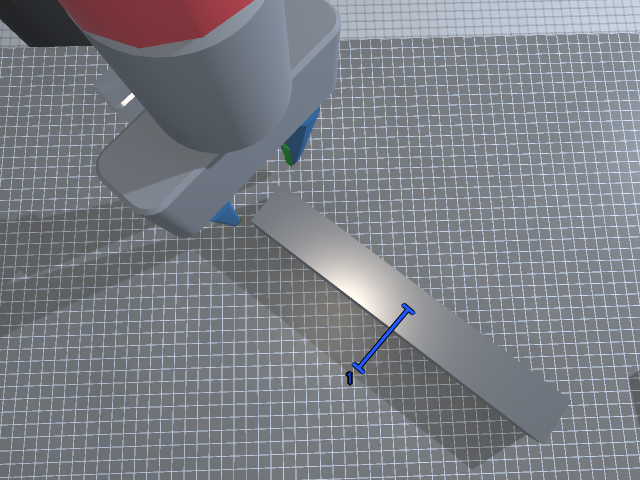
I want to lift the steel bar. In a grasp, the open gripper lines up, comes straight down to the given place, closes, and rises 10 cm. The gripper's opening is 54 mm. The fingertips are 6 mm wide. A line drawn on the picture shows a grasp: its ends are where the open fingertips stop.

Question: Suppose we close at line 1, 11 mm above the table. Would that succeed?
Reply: No
